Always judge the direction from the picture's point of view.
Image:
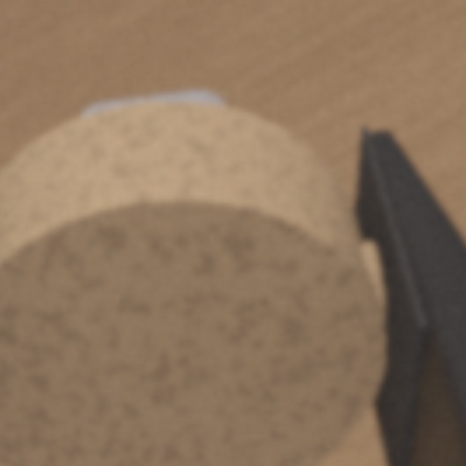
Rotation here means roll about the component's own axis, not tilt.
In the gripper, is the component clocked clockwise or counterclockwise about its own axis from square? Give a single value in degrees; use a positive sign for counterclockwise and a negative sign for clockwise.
8
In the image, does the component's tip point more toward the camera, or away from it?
away
